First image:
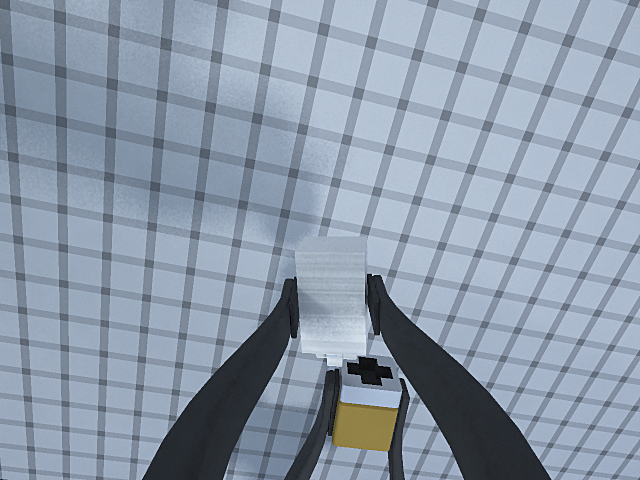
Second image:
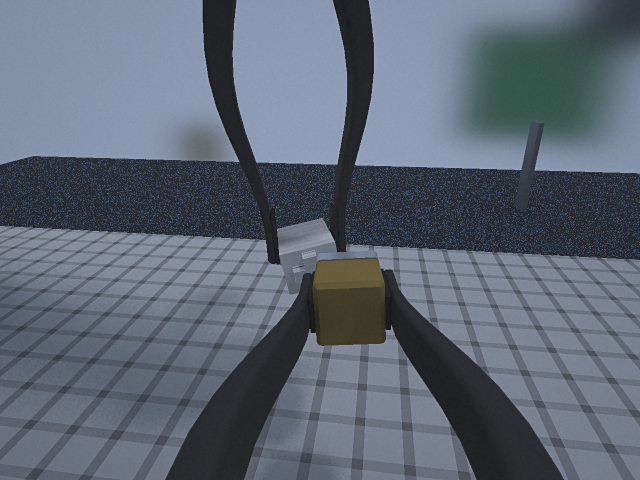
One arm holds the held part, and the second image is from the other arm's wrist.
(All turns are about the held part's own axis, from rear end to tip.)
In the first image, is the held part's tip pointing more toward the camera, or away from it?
away
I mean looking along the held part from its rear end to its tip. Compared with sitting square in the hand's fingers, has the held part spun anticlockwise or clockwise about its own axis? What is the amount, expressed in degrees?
clockwise, 8°
